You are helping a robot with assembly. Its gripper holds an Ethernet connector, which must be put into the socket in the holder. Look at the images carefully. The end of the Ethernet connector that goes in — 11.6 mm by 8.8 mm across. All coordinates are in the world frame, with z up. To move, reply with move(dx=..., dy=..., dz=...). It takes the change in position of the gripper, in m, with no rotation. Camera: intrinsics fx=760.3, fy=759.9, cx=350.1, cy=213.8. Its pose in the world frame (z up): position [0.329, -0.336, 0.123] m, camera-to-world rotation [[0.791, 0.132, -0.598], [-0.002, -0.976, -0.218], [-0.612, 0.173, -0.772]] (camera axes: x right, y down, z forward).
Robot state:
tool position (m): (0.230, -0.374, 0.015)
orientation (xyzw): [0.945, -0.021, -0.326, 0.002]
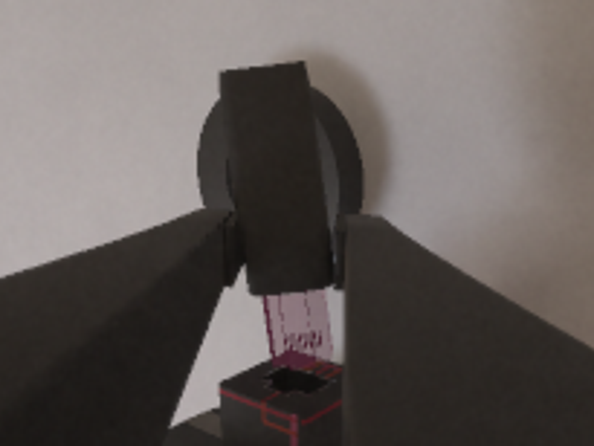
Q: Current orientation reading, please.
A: [0.945, -0.021, -0.326, 0.002]

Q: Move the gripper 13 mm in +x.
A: move(dx=0.013, dy=0.000, dz=0.000)
